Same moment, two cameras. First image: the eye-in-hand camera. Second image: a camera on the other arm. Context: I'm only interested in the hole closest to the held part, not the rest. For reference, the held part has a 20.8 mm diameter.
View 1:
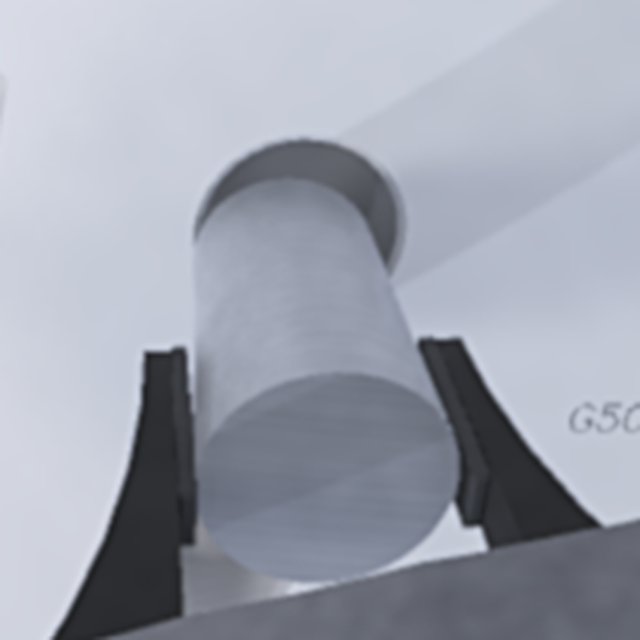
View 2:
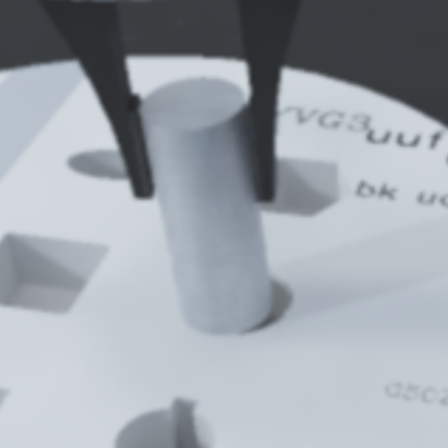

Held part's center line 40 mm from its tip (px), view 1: (317, 427)
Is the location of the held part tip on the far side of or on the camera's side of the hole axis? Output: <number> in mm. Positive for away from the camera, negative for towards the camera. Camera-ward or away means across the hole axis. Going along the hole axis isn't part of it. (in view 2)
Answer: -2.7
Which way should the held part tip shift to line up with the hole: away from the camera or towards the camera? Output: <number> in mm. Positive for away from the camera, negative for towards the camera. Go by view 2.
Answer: 2.7
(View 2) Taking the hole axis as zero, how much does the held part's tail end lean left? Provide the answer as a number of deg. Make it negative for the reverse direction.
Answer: 2
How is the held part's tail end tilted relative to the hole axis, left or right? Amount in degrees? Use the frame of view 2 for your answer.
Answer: Left, 2°
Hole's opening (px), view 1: (301, 234)
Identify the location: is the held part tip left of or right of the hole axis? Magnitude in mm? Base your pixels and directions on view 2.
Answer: Left, 2.6 mm
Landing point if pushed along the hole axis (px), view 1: (282, 260)
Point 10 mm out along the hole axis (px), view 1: (313, 266)
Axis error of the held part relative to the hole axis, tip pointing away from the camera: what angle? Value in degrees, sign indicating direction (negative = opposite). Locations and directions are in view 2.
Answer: 0
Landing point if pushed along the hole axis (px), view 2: (227, 308)
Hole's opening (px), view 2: (238, 299)
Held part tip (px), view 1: (283, 261)
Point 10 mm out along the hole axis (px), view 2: (234, 263)
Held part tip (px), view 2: (226, 306)
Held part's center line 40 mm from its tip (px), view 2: (199, 146)
